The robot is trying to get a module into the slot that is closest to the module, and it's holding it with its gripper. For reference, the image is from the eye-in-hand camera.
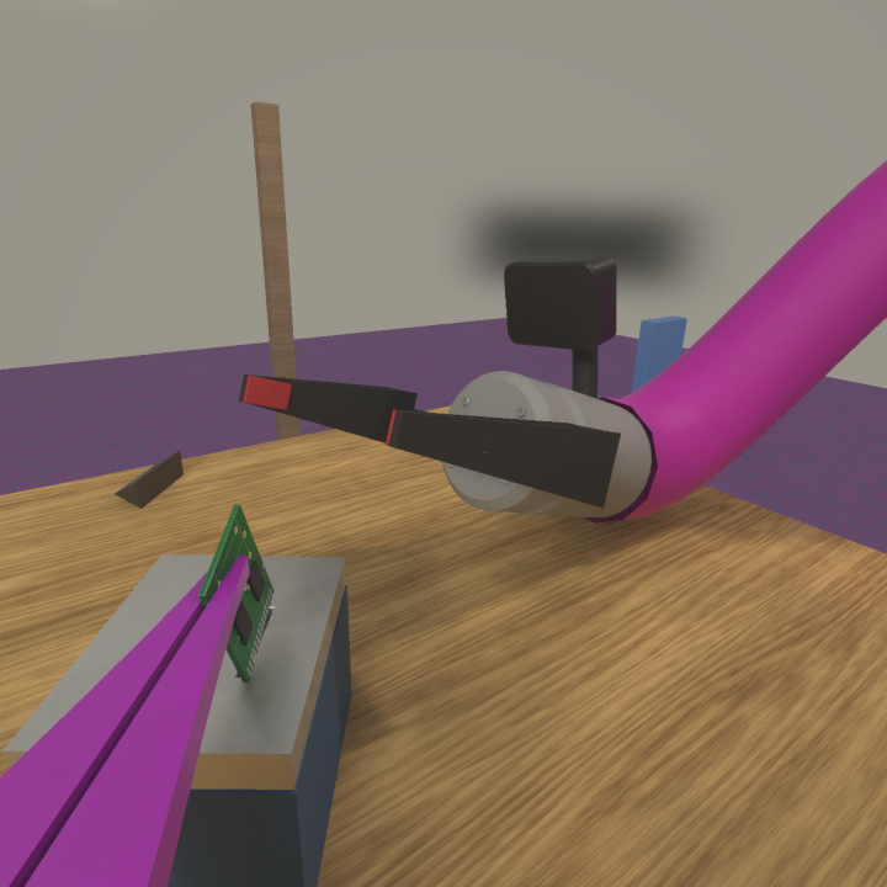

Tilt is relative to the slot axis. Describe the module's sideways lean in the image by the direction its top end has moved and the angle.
Left, 11°
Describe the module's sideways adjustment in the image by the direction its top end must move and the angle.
Right, 11°
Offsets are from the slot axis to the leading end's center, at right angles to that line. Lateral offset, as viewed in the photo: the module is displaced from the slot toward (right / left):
Right
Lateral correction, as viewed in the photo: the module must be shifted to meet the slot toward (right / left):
Left
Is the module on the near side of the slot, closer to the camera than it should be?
Yes
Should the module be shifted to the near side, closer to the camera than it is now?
No
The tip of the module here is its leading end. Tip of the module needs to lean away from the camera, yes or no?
No
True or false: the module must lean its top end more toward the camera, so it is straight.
False
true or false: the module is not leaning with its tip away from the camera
false
